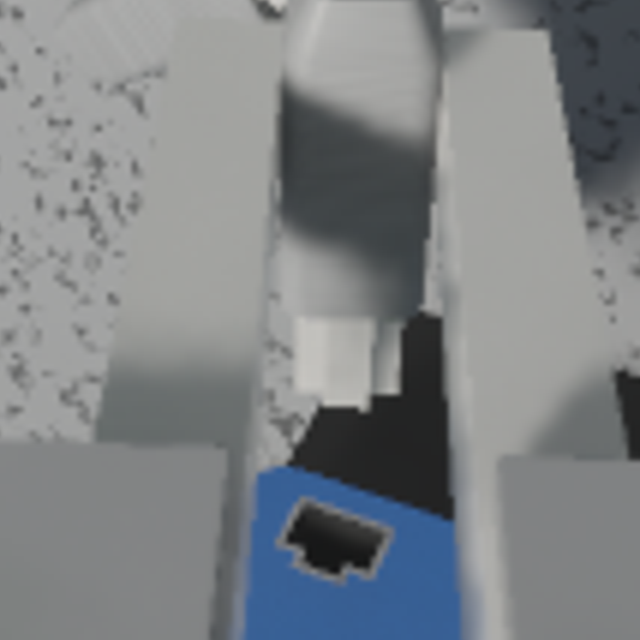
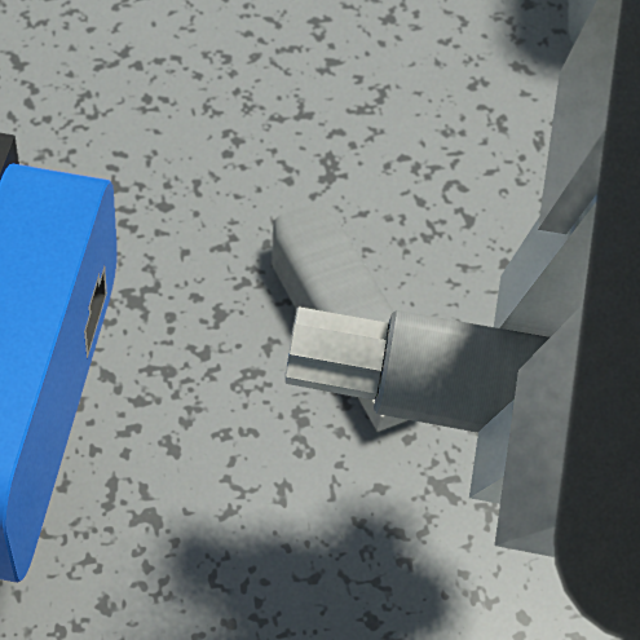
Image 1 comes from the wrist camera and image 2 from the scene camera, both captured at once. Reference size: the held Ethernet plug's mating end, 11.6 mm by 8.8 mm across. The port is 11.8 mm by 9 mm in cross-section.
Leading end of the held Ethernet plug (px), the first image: (346, 373)
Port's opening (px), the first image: (335, 537)
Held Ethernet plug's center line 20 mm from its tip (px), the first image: (352, 242)
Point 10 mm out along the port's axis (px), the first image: (338, 485)
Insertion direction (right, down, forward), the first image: [-0.03, 0.83, 0.56]
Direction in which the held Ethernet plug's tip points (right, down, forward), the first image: [-0.03, 0.83, 0.56]
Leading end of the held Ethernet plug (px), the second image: (290, 345)
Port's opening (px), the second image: (95, 311)
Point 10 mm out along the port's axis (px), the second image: (153, 322)
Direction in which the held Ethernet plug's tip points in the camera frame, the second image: [-0.98, -0.17, 0.11]
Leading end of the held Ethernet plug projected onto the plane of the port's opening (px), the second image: (92, 309)
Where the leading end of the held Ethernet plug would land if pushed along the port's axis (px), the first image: (337, 556)
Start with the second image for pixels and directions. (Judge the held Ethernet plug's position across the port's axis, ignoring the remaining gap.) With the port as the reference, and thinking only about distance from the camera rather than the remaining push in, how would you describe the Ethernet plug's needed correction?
Further from the camera
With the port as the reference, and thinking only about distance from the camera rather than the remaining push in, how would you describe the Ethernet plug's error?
Closer to the camera than the target
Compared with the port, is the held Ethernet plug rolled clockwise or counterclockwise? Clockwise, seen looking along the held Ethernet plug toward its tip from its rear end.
Counterclockwise
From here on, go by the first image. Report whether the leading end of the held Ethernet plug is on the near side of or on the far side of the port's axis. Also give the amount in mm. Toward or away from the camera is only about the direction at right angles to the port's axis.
3.1 mm to the near side
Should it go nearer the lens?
No
